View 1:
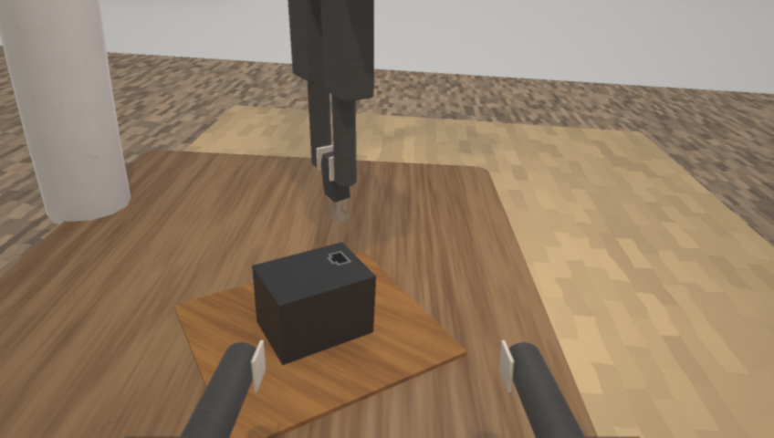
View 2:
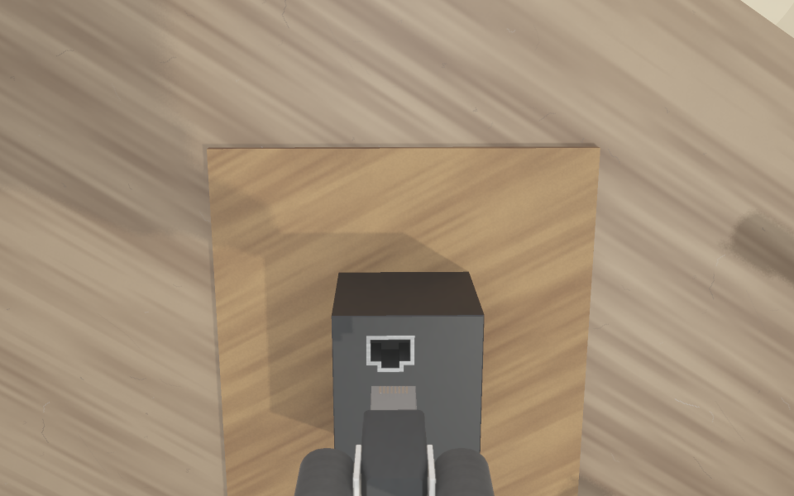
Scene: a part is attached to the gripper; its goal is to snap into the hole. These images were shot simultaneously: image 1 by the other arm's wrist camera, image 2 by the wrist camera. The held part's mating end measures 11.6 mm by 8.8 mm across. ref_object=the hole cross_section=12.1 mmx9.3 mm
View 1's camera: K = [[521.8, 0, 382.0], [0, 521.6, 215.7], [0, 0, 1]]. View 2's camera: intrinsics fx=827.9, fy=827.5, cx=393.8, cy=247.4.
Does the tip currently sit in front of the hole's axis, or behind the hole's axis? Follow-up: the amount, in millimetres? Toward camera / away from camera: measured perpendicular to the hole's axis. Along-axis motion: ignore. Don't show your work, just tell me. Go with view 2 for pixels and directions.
0.7 mm behind

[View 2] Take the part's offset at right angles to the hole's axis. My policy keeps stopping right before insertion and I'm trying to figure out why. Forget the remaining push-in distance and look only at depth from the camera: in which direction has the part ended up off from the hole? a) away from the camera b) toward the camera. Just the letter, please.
a

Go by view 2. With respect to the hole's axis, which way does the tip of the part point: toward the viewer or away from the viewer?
toward

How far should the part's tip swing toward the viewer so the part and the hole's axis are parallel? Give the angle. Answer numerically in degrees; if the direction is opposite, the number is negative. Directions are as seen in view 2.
-6
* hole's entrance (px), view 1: [339, 258]
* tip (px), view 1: [339, 217]
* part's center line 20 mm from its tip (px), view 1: [336, 188]
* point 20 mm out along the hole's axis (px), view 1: [339, 231]
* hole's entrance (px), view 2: [390, 350]
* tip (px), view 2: [393, 396]
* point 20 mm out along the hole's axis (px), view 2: [391, 377]
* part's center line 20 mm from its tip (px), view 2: [393, 439]
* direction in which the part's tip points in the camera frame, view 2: [-0.01, -0.36, 0.93]
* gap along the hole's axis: 30.4 mm
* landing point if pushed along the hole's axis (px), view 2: [391, 352]
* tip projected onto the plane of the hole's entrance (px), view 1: [338, 258]

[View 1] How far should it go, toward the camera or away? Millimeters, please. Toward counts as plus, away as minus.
-0.7 mm
